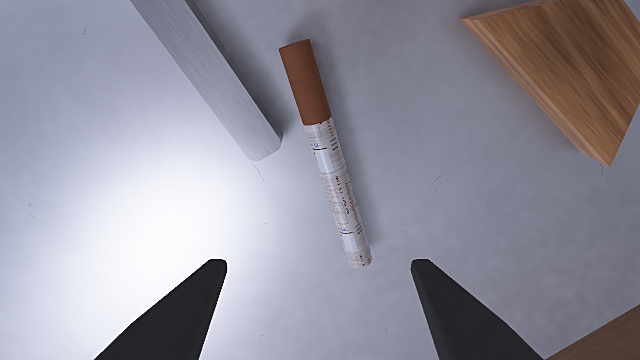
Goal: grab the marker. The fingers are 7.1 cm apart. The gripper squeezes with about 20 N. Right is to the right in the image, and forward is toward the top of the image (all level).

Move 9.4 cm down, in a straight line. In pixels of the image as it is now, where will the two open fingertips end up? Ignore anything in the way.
(263, 167) and (375, 167)

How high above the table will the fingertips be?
-0.9 cm

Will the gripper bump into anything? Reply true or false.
true

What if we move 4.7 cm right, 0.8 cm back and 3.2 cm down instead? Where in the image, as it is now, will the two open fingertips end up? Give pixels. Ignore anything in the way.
(344, 234) and (491, 234)

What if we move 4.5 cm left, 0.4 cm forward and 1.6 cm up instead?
(82, 287) and (292, 287)
